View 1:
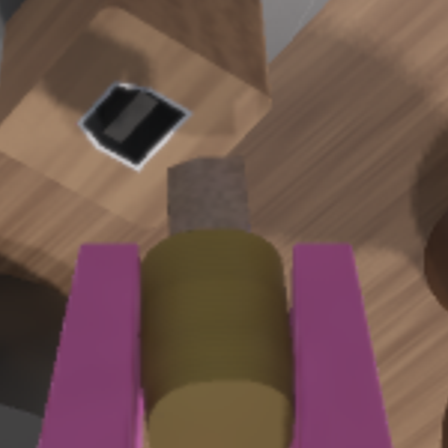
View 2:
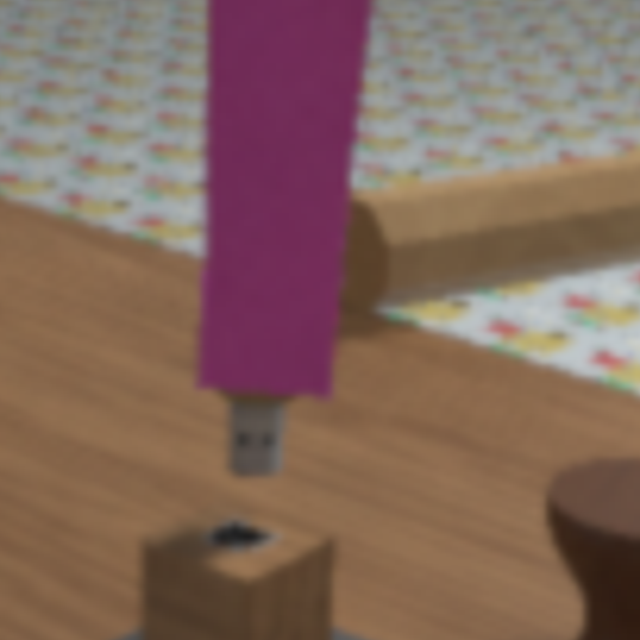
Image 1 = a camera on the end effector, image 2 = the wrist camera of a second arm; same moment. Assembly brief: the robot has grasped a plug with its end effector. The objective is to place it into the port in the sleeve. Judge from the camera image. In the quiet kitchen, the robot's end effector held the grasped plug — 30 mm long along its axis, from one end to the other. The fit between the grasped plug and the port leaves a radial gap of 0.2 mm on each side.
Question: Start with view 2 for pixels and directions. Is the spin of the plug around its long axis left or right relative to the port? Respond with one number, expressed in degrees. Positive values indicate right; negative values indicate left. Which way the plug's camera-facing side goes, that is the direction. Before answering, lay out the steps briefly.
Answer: Across its tip, its midline runs from [227, 466] to [282, 469]
Matched to the port, that would run from [234, 461] to [275, 474]
So it's rolled about 37° right
Answer: 37

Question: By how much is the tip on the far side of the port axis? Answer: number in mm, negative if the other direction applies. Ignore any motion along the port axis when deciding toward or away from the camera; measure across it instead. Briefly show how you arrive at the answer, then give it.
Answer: View 2: tip at [254, 467], port at [239, 536]
View 1: tip at [204, 187], port at [130, 122]
Let g be the gap along the axis, d the offset away from view 2's camera, and s the offset to the right in view 2
s ≈ 2.1 mm
In view 2 it looks 10.1 mm out along the axis: 0.91 g + 0.41 d = 10.1
In view 1 it looks 7.2 mm across the axis (right is positive): 1.0 d + 0.07 s = 7.2
Solving: g = 7.9 mm, d = 7.1 mm
Answer: 7.1

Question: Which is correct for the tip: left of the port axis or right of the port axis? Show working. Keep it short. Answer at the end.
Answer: Tip at [254, 467], port at [239, 536]
Gap along the axis ≈ 7.9 mm
Pushed straight in, it lands at [253, 517]
Its miss has a component of 14.1 px right
Scale that way ≈ 6.84 px/mm
Offset = 14.1 / 6.84 = 2.1 mm
Answer: right

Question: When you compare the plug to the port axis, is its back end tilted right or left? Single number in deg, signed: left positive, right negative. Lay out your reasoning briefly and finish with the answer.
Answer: Tip at [254, 467]
10 mm back along its center line: [257, 403]
If it were straight, that would be at [256, 404]
The difference has a component of 1.0 px right
At about 6.87 px/mm, that's 1.0 / 6.87 = 0.1 mm
Its back end leans asin(0.1 / 10) = 1° that way, so its tip points left
Answer: -1

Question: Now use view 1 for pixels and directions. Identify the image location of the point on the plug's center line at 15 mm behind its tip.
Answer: [212, 300]

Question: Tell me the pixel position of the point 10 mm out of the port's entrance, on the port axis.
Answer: [129, 189]

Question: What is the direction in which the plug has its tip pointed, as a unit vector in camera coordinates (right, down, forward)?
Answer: [-0.06, -0.54, 0.84]

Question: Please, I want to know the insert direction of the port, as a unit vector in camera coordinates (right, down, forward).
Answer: [-0.04, -0.53, 0.85]

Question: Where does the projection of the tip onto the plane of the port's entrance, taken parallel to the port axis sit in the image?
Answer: [202, 135]

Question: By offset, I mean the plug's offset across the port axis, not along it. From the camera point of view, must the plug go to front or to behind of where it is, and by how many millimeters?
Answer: To front, 1.8 mm
